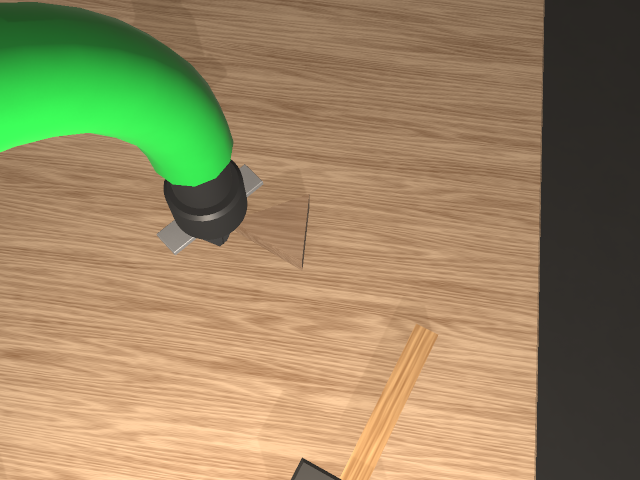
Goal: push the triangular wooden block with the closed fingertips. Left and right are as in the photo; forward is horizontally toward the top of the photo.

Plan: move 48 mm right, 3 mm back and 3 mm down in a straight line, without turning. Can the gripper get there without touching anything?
Yes.
